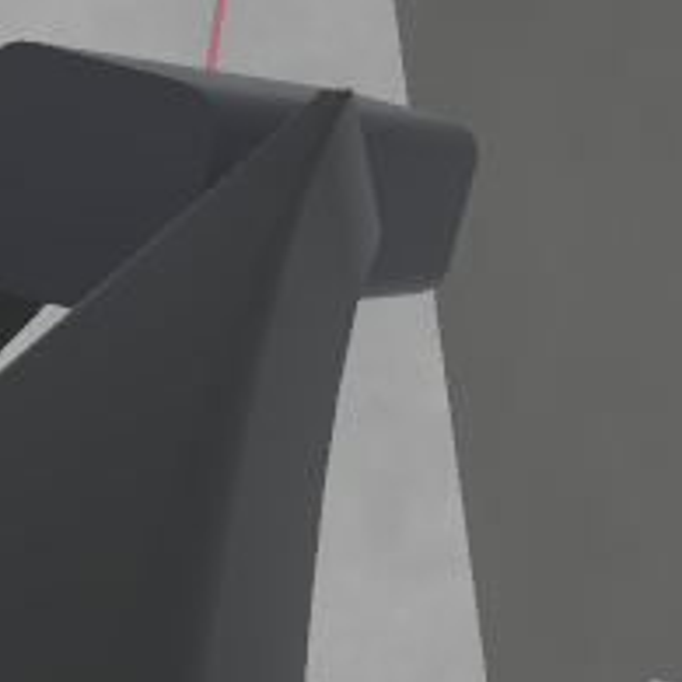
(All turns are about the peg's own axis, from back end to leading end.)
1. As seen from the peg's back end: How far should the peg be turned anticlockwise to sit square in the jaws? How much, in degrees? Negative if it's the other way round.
+17
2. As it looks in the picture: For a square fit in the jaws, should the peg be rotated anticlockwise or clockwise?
Anticlockwise
